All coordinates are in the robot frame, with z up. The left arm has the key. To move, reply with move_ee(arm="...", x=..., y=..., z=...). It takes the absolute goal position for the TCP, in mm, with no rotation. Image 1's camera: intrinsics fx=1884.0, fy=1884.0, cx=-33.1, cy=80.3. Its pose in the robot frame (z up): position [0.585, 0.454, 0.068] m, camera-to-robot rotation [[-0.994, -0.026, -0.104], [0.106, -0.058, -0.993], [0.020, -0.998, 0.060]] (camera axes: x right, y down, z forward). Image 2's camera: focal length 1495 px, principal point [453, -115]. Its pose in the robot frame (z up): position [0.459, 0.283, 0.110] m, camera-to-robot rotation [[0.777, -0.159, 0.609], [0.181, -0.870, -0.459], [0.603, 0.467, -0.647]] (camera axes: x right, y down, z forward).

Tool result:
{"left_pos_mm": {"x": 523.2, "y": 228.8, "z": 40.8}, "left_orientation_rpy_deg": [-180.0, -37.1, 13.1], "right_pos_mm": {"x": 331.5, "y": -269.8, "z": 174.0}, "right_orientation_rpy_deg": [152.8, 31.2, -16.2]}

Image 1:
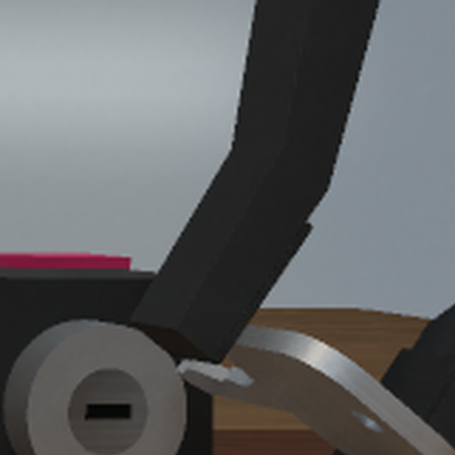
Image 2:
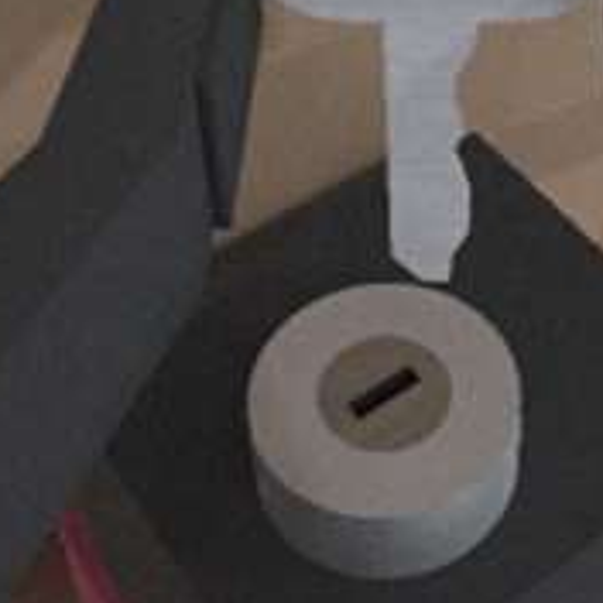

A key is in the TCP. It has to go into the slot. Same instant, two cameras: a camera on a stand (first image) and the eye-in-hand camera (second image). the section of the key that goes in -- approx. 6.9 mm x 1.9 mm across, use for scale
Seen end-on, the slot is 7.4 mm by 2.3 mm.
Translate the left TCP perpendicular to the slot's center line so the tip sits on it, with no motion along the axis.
move_ee(arm="left", x=523.2, y=228.8, z=32.2)
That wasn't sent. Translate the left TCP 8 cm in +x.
move_ee(arm="left", x=603.2, y=228.8, z=40.8)
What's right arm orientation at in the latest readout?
[152.8, 31.2, -16.2]
